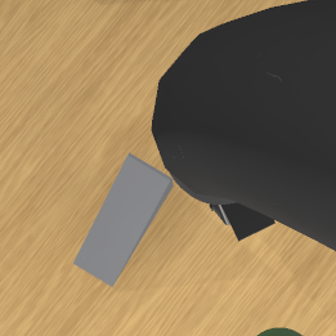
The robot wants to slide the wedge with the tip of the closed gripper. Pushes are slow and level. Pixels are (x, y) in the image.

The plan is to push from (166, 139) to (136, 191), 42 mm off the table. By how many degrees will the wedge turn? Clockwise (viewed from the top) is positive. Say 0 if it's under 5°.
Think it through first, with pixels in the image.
In the image, it goes mostly down.
The center of mass is at (130, 207).
The push's line passes through the center of mass.
Pushing down, through the center of mass, slides it with almost no turn.
Answer: 0
